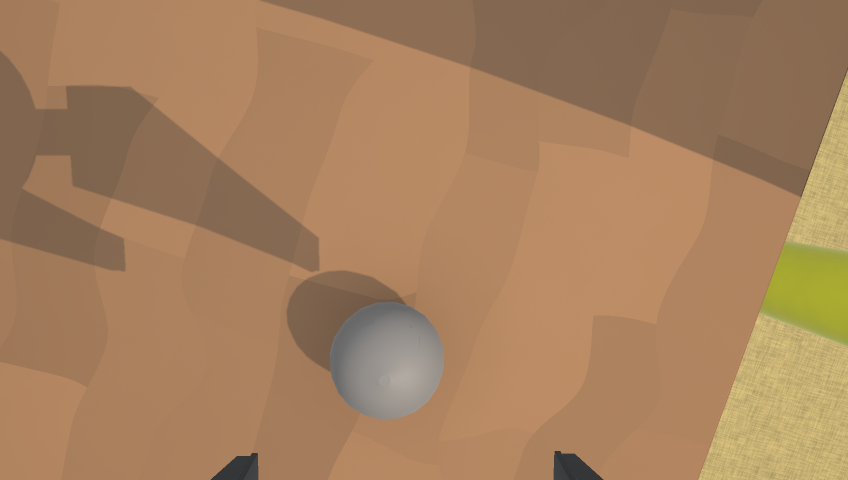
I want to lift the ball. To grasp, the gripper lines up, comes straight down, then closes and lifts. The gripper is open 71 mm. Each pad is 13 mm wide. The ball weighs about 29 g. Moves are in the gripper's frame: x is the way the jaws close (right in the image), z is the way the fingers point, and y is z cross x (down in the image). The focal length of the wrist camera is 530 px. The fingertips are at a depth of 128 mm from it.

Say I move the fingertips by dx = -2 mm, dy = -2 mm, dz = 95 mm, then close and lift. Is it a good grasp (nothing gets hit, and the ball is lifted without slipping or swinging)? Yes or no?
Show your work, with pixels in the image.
Open fingertips: (317, 345) and (486, 345)
Their height above the table: 12 mm
Way in: clear.
The fingers overlap it by 34 mm from their tips.
Width at the pads: 45 mm
Once gripped, the pads press on it head-on.
Weight: about 29 g
Center of mass: (387, 359), 2 mm horizontally from the middle of where it's gripped
The pads can hold that.
Answer: Yes

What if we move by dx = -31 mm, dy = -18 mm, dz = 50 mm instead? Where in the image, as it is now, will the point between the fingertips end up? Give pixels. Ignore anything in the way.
(312, 342)
